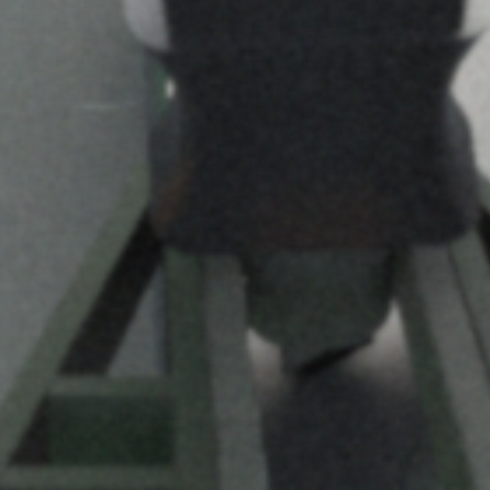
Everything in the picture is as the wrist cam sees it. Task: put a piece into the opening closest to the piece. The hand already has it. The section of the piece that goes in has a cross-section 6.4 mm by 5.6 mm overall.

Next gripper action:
Tilt the piece's tail end 3.6° right and 4.1° farther from the camera, pivoting on its tip. Then guide it straight in.
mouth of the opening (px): [312, 341]
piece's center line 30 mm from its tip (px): [310, 29]
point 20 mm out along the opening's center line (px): [336, 142]
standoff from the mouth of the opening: 1.7 mm
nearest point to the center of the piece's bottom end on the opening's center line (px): [314, 326]
